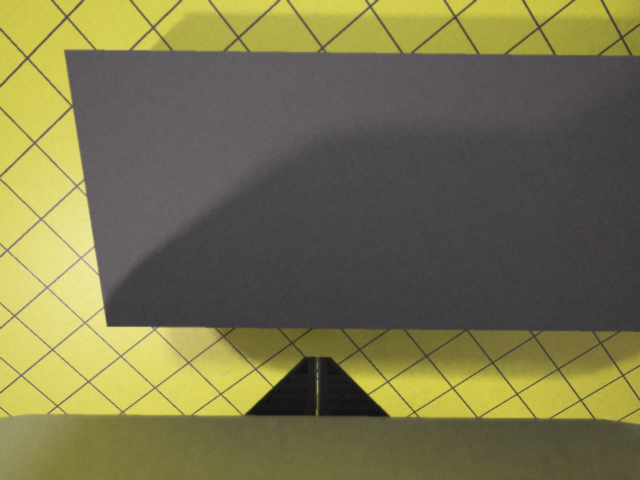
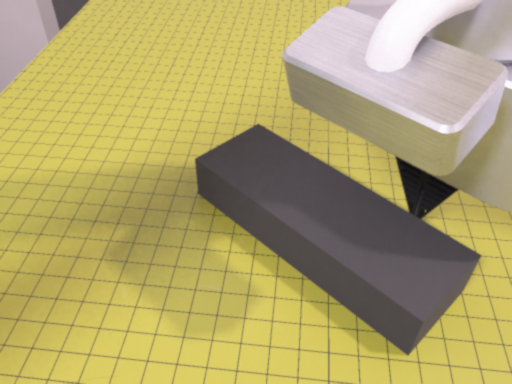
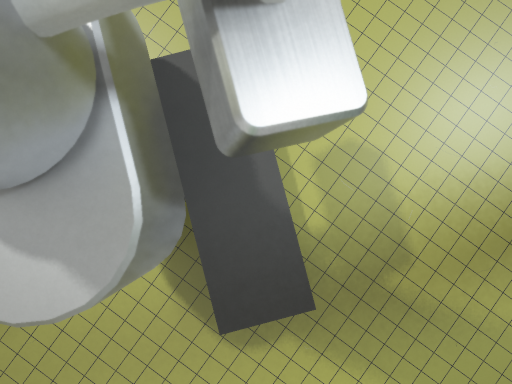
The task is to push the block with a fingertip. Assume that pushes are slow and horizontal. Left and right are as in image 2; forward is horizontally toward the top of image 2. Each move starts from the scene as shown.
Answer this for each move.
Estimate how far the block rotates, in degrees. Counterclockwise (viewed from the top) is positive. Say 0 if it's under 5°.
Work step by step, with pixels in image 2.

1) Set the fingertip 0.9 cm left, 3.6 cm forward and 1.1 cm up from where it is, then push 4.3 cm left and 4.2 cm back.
Center of mass: (321, 220)
Path: (391, 159) to (329, 207)
The line of the push goes through the center of mass.
That leaves almost no lever to turn it.
Answer: 0

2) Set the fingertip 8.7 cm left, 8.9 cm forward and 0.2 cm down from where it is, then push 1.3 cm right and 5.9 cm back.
Center of mass: (321, 220)
Path: (262, 126) to (284, 181)
Looking along the push, its line passes 0.9 cm right of the center of mass.
Pushing on the right turns it counterclockwise.
Answer: 11

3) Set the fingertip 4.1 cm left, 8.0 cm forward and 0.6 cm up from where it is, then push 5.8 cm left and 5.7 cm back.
Center of mass: (321, 220)
Path: (330, 124) to (243, 179)
Looking along the push, its line passes 5.4 cm right of the center of mass.
Pushing on the right turns it counterclockwise.
Answer: 23

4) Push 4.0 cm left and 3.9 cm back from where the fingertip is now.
Center of mass: (321, 220)
Path: (417, 214) to (357, 269)
Looking along the push, its line passes 3.2 cm left of the center of mass.
Pushing on the left turns it clockwise.
Answer: -26

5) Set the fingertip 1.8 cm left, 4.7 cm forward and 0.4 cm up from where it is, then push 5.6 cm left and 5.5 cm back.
Center of mass: (321, 220)
Path: (372, 157) to (288, 219)
Looking along the push, its line passes 1.4 cm right of the center of mass.
Pushing on the right turns it counterclockwise.
Answer: 17

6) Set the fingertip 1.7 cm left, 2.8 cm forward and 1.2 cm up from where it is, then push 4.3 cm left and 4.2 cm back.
Center of mass: (321, 220)
Path: (381, 166) to (315, 216)
The line of the push goes through the center of mass.
That leaves almost no lever to turn it.
Answer: 0

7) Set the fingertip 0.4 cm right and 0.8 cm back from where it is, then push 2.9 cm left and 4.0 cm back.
Center of mass: (321, 220)
Path: (428, 225) to (391, 284)
Looking along the push, its line passes 4.8 cm left of the center of mass.
Pushing on the left turns it clockwise.
Answer: -24

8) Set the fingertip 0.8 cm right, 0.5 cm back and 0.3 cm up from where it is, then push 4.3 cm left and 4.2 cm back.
Center of mass: (321, 220)
Path: (435, 218) to (371, 279)
Looking along the push, its line passes 4.2 cm left of the center of mass.
Pushing on the left turns it clockwise.
Answer: -27
